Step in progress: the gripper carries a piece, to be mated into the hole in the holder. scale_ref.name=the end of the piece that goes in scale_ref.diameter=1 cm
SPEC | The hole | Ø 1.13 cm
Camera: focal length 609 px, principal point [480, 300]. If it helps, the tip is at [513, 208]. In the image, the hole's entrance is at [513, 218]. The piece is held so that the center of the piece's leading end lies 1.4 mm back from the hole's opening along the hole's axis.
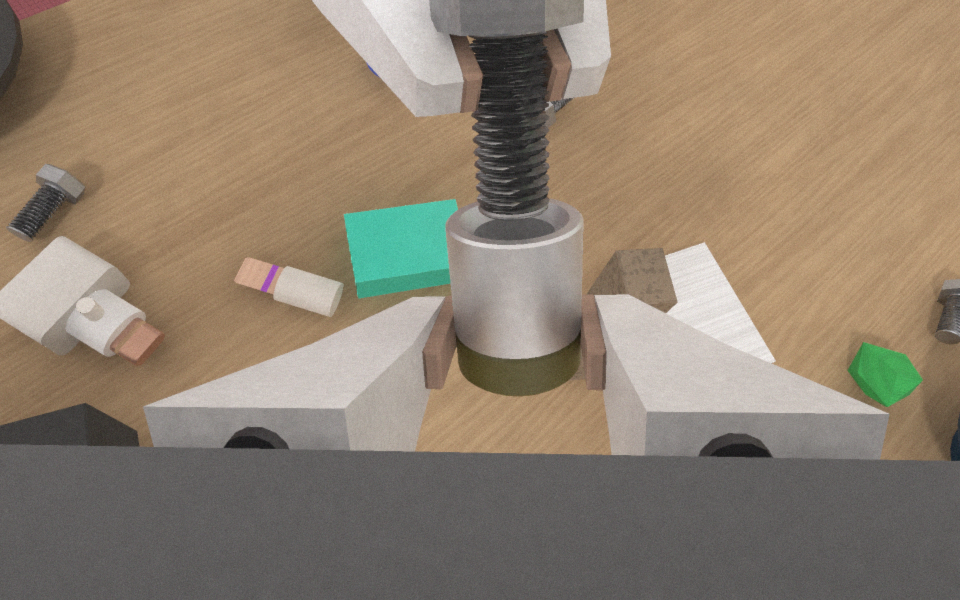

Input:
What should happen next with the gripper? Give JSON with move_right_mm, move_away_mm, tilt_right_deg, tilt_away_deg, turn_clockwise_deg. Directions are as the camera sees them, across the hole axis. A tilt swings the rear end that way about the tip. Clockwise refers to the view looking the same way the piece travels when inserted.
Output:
{"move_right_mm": 0.0, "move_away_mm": 0.0, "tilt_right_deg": 0, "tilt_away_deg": 0, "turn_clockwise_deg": 0}
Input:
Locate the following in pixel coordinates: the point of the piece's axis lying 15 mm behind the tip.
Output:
[509, 94]
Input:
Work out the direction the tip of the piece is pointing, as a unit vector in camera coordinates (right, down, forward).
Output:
[0.06, 0.87, 0.48]
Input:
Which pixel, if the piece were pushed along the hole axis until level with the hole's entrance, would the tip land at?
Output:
[513, 218]
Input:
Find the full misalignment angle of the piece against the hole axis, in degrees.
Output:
0
